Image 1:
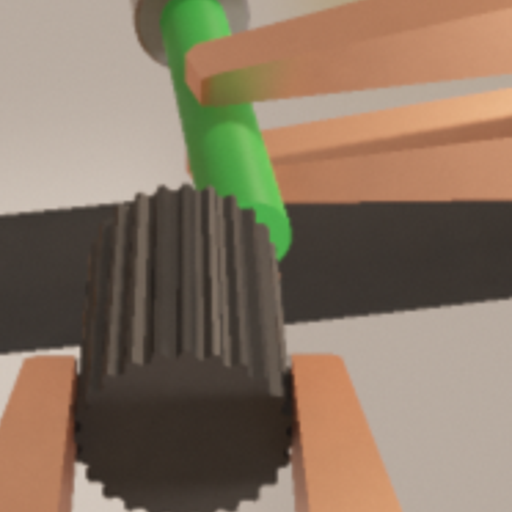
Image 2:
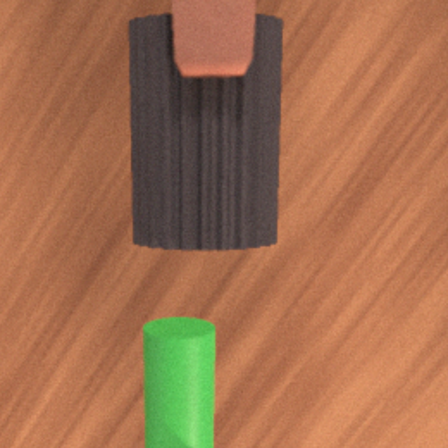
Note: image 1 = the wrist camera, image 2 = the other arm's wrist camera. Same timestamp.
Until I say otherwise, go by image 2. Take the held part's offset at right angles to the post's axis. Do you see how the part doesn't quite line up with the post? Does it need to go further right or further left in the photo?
It needs to go further left.

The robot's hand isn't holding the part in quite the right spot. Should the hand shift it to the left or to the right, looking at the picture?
It should shift it to the left.

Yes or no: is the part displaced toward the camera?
No

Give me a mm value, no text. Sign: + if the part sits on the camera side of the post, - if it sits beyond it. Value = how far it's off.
-7.1

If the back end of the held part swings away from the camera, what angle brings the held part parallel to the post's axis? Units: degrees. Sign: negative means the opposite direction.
-6

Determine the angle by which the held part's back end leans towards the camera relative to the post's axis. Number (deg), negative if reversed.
-6

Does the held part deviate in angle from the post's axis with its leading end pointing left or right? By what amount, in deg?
0°

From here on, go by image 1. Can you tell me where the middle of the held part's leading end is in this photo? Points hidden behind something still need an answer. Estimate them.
(183, 263)

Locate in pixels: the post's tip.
(248, 238)

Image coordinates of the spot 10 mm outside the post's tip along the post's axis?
(263, 298)

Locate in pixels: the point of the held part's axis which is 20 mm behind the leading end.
(183, 407)

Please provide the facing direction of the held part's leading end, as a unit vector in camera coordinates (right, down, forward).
[-0.02, -0.54, 0.84]

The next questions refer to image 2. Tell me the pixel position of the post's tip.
(179, 327)

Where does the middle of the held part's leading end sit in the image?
(204, 242)

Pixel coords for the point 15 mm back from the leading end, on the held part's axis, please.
(205, 106)

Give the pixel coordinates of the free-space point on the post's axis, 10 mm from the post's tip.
(179, 239)

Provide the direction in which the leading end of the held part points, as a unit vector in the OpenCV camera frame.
[0.00, 0.95, 0.30]

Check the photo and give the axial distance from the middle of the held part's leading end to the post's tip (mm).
8.2 mm

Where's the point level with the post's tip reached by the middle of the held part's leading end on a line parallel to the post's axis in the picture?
(204, 309)

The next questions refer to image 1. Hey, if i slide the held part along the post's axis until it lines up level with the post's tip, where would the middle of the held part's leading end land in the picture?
(174, 215)
